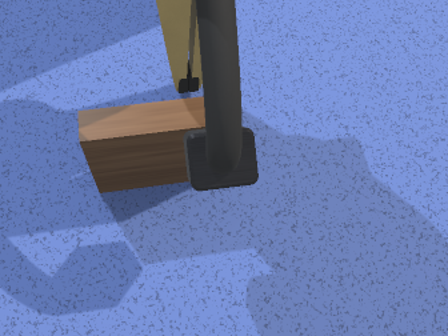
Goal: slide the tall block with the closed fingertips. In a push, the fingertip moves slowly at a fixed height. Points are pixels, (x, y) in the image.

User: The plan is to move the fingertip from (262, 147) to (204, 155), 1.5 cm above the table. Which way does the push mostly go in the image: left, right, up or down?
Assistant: left

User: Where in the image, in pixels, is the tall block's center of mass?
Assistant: (151, 148)

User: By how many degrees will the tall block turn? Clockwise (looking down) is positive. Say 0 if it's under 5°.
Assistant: 0
